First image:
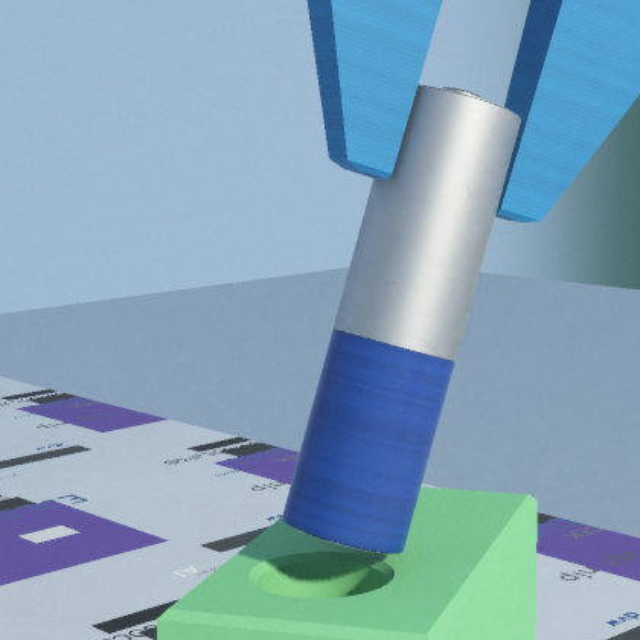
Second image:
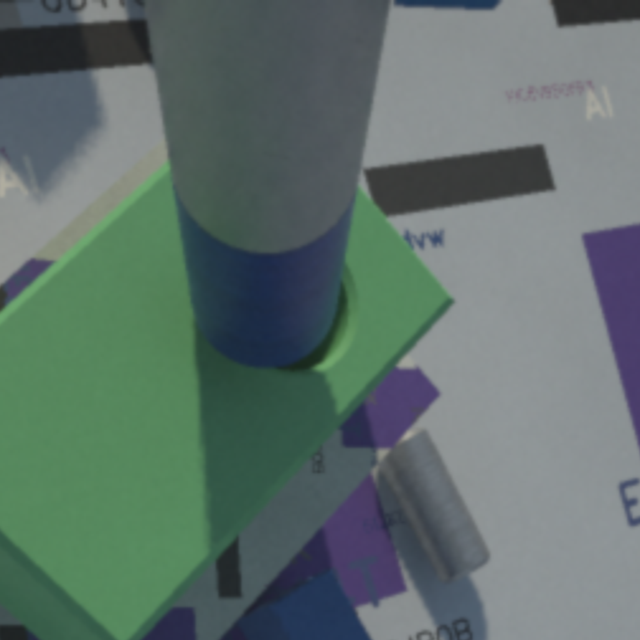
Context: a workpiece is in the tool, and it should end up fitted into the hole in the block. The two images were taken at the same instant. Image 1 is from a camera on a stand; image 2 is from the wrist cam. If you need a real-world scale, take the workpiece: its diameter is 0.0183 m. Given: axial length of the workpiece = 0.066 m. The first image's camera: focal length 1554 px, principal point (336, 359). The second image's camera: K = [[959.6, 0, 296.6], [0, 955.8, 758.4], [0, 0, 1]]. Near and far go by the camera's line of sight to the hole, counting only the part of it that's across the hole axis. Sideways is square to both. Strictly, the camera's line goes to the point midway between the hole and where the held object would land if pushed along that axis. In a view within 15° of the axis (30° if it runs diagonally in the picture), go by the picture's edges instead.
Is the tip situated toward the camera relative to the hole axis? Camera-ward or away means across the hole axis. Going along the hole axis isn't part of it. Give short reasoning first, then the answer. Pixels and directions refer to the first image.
The first image: tip at (341, 536), hole at (321, 574)
The second image: tip at (264, 296), hole at (286, 296)
Let g be the gap along the axis, d the offset away from the first image's camera, and s the offset to the right in the first image
s ≈ 3.0 mm
In the first image it looks 5.3 mm out along the axis: 0.95 g + 0.32 d = 5.3
In the second image it looks -1.8 mm out along the axis: 0.53 g - 0.83 d - 0.16 s = -1.8
Solving: g = 4.2 mm, d = 4.2 mm
Answer: no
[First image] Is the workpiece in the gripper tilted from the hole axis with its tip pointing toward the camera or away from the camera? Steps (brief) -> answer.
If it were straight, the workpiece would be seen about 73° from end-on
It's seen about 82° from end-on
Its back end leans 82 - 73 = 9° away from the camera, so its tip points toward the camera
Answer: toward
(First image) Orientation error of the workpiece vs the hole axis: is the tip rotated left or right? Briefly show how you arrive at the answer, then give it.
Tip at (341, 536)
50 mm back along its center line: (432, 202)
If it were straight, that would be at (336, 190)
The difference has a component of 97.6 px right
At about 7.07 px/mm, that's 97.6 / 7.07 = 13.8 mm
Its back end leans asin(13.8 / 50) = 16° that way, so its tip points left
Answer: left
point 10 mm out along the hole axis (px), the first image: (320, 506)
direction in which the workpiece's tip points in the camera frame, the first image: [-0.26, 0.96, 0.03]
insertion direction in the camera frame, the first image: [0.01, 0.98, 0.18]
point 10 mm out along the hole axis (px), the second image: (314, 258)
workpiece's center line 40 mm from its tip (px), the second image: (266, 75)
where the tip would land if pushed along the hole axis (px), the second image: (253, 311)
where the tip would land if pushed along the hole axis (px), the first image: (342, 564)
